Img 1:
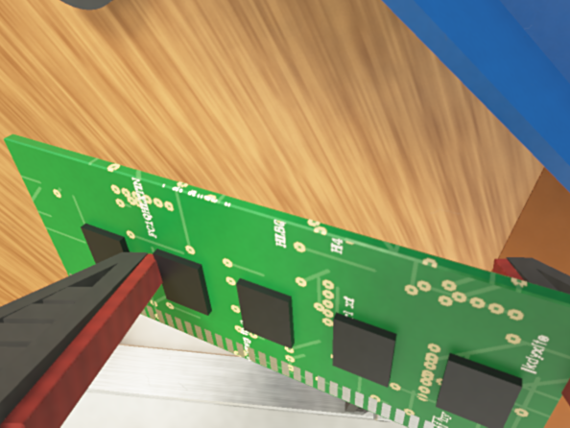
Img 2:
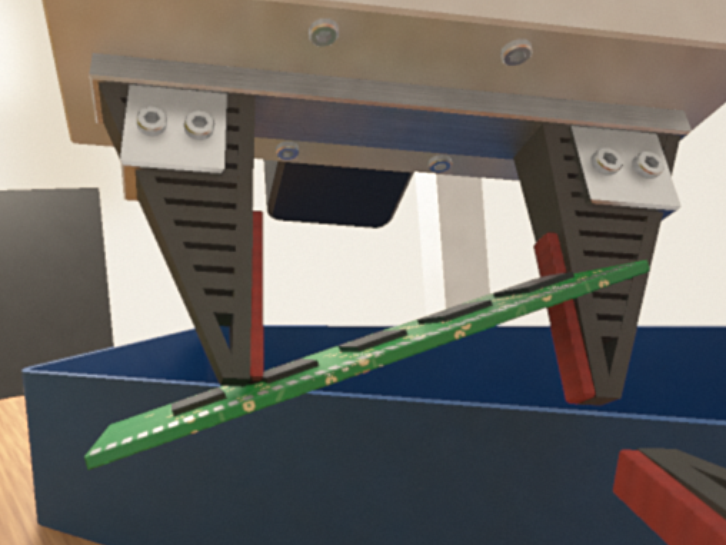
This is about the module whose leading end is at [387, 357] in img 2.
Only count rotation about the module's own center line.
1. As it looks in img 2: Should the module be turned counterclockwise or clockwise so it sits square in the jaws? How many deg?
Clockwise, 22°
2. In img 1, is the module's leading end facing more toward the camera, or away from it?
Away
